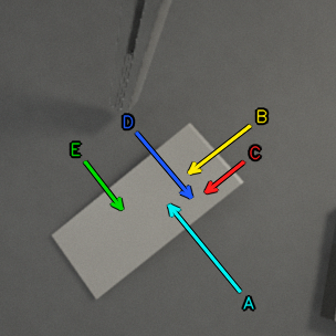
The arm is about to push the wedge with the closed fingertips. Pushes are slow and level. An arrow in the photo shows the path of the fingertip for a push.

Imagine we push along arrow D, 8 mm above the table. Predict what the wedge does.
It slides, and turns clockwise by about 35° (seen from above).
